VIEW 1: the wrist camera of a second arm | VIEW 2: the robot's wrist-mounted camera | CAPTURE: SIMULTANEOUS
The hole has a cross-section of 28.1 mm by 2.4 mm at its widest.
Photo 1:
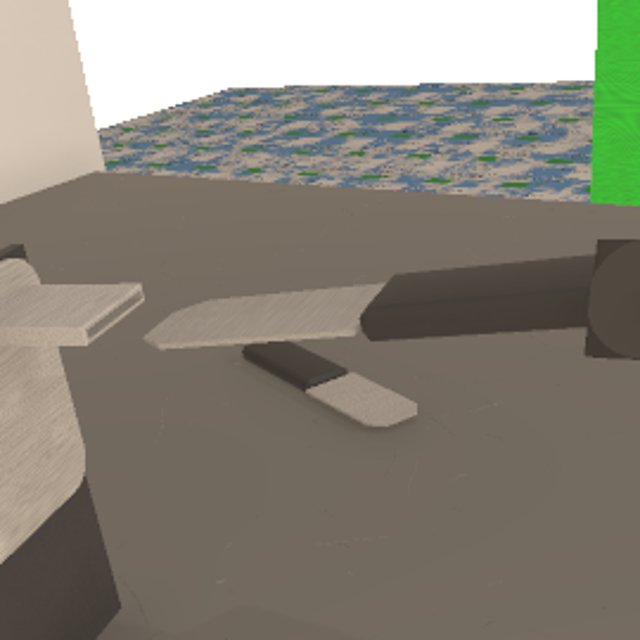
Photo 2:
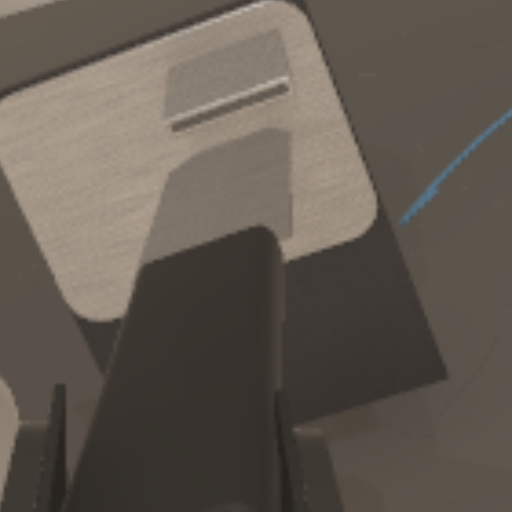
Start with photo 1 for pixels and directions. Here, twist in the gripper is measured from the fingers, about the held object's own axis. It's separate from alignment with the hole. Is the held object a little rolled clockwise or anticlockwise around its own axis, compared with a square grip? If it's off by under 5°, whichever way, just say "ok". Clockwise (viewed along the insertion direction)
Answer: anticlockwise

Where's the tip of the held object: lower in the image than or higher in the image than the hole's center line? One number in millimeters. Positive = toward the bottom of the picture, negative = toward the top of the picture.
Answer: 3.0

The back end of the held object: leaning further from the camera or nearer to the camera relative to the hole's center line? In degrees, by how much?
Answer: nearer, 5°

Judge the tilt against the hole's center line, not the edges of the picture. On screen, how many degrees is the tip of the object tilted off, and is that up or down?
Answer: 4°, down
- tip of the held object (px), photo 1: (158, 326)
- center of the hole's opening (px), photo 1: (115, 313)
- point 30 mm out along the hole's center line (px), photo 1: (223, 313)
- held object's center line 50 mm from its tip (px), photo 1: (343, 310)
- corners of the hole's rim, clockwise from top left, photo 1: (86, 330), (140, 289), (142, 298), (88, 339)
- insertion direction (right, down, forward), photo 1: [-0.92, -0.10, 0.39]
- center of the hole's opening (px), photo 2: (228, 108)
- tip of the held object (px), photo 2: (231, 141)
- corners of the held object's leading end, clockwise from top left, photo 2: (197, 152), (264, 128), (265, 130), (198, 155)
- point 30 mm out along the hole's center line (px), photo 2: (232, 163)
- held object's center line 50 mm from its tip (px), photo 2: (214, 240)
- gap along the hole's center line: 12.2 mm
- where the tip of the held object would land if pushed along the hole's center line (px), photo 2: (229, 120)
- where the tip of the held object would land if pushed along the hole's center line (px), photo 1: (116, 325)

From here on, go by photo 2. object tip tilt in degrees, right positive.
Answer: 5

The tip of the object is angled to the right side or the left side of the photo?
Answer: It is angled to the right side.

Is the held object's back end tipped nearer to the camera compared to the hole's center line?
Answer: yes
